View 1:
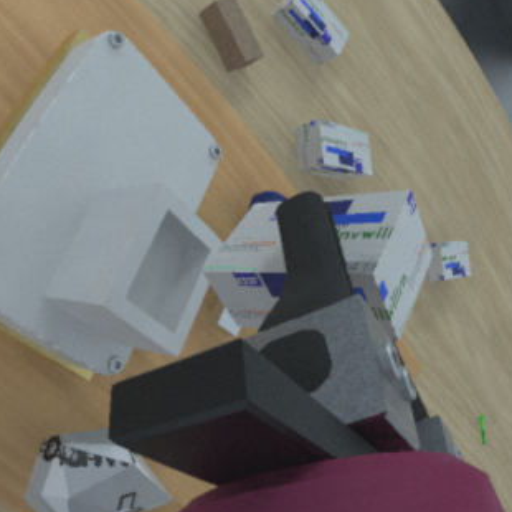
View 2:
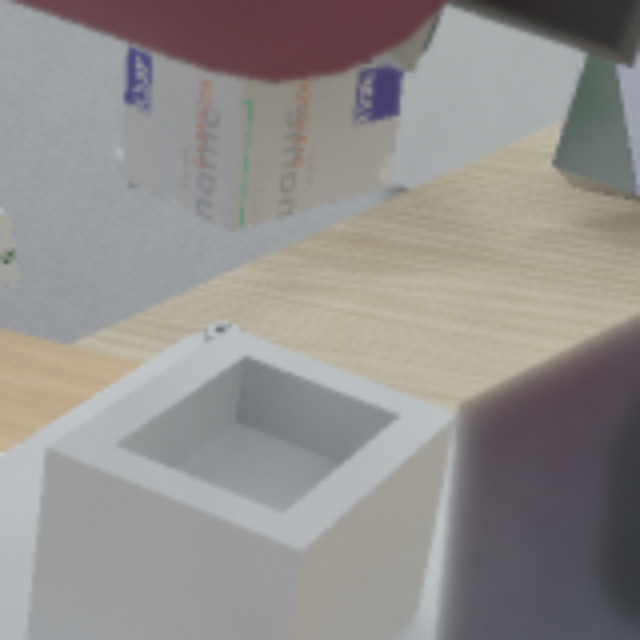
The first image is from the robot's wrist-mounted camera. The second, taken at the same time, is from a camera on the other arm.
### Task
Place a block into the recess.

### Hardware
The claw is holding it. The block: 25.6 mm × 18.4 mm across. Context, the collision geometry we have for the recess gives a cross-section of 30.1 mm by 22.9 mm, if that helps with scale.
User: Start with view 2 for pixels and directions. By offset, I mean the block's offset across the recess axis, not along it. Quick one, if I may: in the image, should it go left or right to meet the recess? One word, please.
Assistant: right

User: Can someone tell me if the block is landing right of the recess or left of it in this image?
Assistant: It's landing left of it.

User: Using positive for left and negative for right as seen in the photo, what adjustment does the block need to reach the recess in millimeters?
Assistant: -4.8 mm

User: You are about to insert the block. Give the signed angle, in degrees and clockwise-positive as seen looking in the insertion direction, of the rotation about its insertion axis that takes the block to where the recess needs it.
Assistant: -16°

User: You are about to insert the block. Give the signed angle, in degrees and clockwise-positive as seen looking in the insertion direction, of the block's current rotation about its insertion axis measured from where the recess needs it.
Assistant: +16°

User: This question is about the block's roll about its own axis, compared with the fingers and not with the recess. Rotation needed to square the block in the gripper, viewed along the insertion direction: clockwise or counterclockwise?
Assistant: Counterclockwise

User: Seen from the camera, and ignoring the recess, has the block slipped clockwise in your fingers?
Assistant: Yes

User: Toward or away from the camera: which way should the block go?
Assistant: Toward the camera

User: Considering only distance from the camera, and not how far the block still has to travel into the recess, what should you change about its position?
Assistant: Move it closer to the camera

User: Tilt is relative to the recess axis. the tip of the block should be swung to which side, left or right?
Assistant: left
